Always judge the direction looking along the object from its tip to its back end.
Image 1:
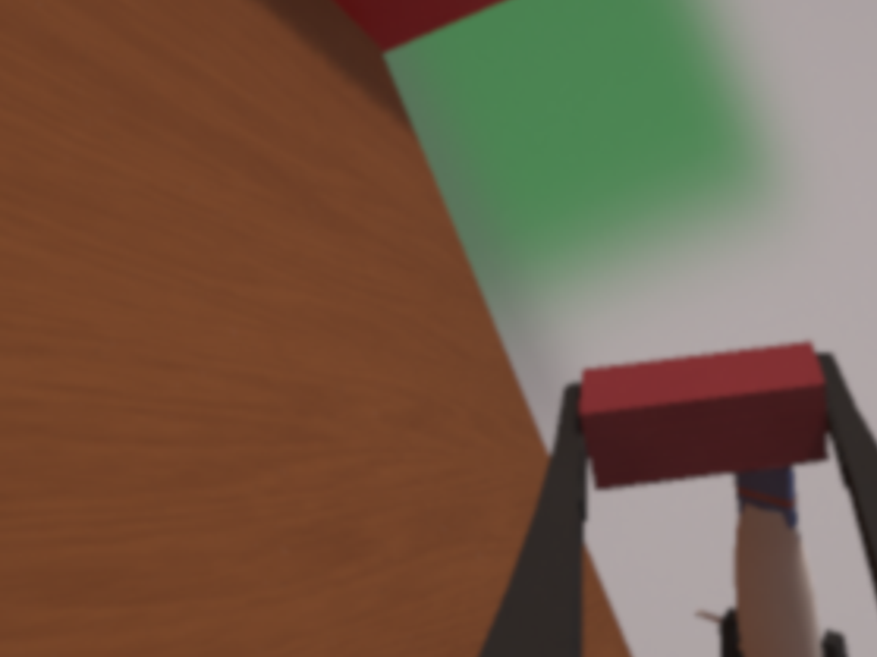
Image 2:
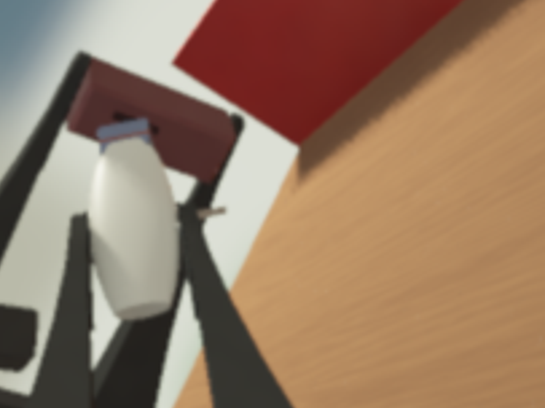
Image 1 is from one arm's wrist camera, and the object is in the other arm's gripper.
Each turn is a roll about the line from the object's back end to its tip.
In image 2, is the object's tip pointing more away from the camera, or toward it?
Away
